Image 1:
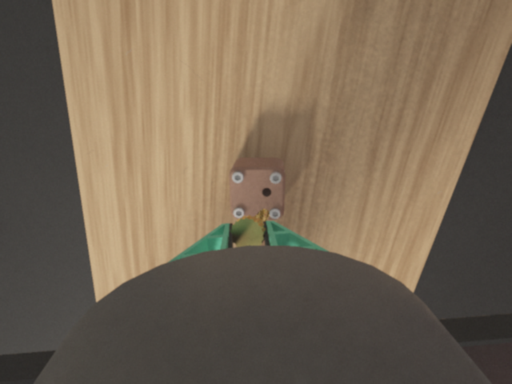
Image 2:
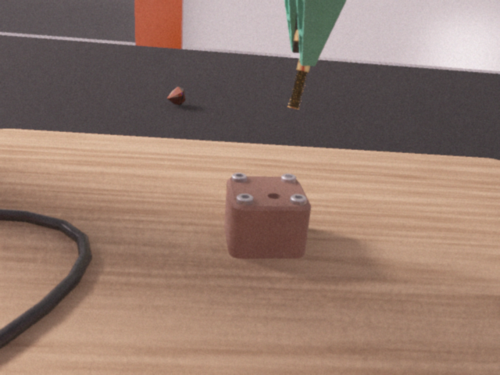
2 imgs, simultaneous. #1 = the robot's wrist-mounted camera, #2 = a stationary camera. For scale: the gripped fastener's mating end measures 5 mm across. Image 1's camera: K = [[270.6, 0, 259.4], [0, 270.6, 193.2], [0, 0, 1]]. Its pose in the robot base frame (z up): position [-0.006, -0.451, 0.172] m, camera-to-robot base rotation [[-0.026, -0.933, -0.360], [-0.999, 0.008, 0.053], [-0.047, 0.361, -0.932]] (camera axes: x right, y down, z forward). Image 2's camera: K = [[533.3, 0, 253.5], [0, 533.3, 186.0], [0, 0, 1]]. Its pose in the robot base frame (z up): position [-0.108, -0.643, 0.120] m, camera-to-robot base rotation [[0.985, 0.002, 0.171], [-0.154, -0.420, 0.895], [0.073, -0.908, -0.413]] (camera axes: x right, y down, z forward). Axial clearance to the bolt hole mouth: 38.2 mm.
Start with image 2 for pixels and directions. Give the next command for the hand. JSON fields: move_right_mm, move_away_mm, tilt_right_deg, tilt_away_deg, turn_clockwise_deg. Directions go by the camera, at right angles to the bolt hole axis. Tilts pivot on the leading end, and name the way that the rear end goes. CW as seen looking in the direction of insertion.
{"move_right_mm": -4.1, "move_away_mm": -1.0, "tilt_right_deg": -8, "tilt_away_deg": -13, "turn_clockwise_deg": 0}
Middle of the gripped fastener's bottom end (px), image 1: [264, 213]
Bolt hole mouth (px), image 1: [266, 192]
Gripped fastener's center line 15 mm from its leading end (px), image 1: [256, 223]
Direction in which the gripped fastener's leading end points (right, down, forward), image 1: [0.23, -0.18, 0.96]
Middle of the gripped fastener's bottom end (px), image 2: [293, 108]
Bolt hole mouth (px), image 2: [274, 196]
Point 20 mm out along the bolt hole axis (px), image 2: [278, 151]
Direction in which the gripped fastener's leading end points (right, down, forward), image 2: [-0.22, 0.95, 0.21]
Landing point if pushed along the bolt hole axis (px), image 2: [284, 196]
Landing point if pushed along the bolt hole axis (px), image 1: [266, 185]
